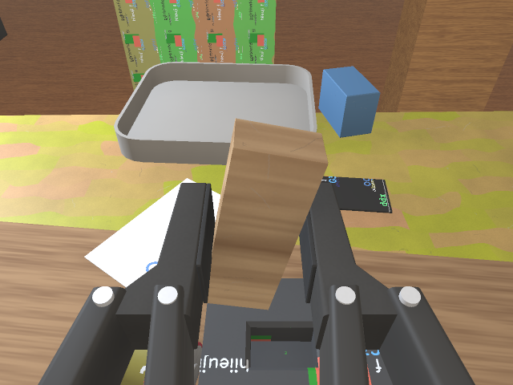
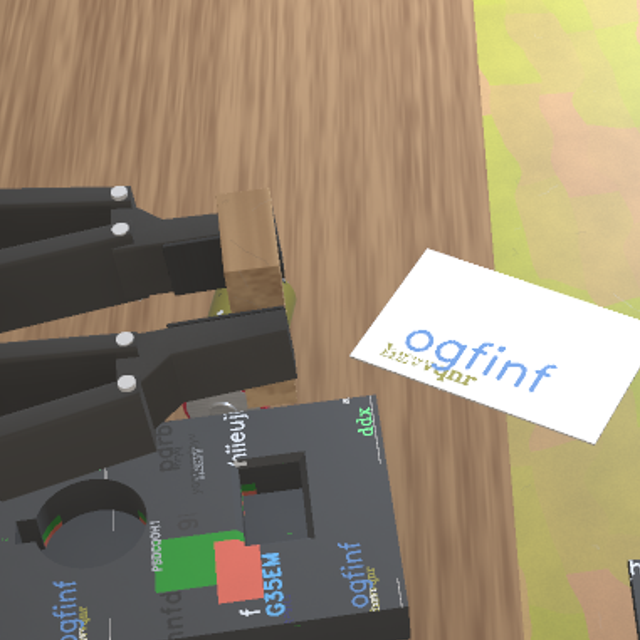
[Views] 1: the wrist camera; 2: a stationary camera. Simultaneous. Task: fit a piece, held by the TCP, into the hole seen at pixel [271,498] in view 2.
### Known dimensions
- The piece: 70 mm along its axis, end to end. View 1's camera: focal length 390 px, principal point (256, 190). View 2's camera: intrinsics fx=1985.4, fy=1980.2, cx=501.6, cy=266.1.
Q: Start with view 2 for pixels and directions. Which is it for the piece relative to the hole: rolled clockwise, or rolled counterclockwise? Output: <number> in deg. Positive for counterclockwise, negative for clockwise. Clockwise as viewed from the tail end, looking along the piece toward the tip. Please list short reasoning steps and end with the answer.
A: Across its tip, its midline runs from (244, 371) to (292, 365)
Matched to the hole, that would run from (244, 371) to (292, 365)
So it's rolled about 0°
=> 0

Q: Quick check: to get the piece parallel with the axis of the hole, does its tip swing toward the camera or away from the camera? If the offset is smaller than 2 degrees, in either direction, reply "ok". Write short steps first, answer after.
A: If it were straight, the piece would be seen about 42° from end-on
It's seen about 31° from end-on
Its tail end leans 42 - 31 = 11° toward the camera, so its tip points away from the camera
=> toward

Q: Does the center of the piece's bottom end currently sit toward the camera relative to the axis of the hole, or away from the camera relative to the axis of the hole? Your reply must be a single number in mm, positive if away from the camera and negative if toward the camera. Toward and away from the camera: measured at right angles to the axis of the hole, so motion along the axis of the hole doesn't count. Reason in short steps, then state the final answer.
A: View 2: tip at (268, 368), hole at (271, 498)
View 1: tip at (236, 290), hole at (283, 344)
Let g be the gap along the axis, d the offset away from view 2's camera, and s the offset to the right in view 2
s ≈ 4.5 mm
In view 2 it looks 36.7 mm out along the axis: 0.63 g + 0.78 d = 36.7
In view 1 it looks -19.6 mm across the axis (right is positive): -0.99 d - 0.17 s = -19.6
Solving: g = 34.7 mm, d = 19.0 mm
=> 19.0

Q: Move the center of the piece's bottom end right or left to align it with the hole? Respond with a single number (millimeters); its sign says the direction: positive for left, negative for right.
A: 4.5
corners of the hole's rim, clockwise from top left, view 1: (250, 325), (314, 325), (319, 365), (249, 365)
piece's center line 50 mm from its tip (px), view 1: (264, 194)
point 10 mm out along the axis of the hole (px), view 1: (284, 332)
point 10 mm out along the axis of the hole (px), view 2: (268, 477)
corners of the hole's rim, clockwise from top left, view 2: (237, 464), (298, 457), (307, 533), (244, 542)
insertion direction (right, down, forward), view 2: [0.01, 0.70, 0.71]
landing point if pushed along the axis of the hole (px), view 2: (279, 446)
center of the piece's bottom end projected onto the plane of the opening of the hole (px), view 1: (239, 336)

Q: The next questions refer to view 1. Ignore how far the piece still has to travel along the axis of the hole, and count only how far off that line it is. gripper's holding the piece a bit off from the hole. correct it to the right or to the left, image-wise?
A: to the right

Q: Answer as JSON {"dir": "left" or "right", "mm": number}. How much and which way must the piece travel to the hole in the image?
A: {"dir": "right", "mm": 19.4}
